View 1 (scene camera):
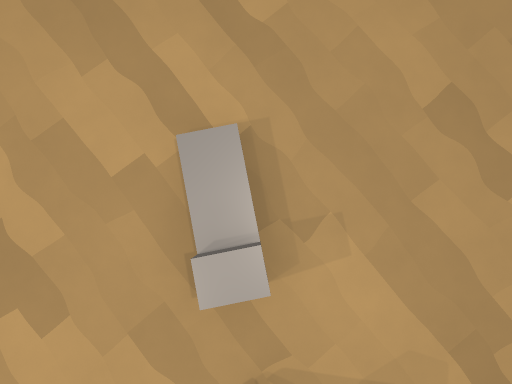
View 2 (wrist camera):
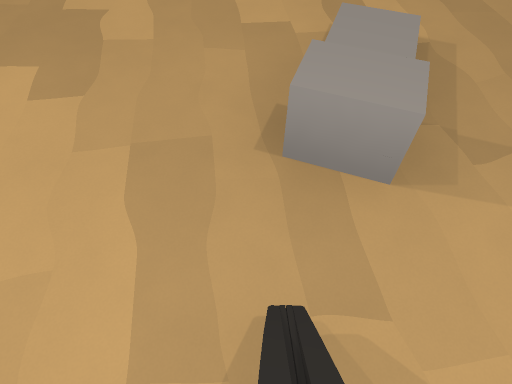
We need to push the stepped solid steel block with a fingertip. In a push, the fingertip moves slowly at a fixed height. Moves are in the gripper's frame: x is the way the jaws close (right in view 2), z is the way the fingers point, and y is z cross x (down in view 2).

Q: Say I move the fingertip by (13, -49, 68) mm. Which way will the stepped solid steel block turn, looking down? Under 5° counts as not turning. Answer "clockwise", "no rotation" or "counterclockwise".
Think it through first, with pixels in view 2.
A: The push goes from (285, 310) to (305, 118).
In view 2, it goes mostly up.
The center of mass is at (360, 81). Projected to the push's height, it's at (358, 86).
The push's line passes left of the center of mass.
Pushing up, left of the center of mass, turns it clockwise.
Answer: clockwise
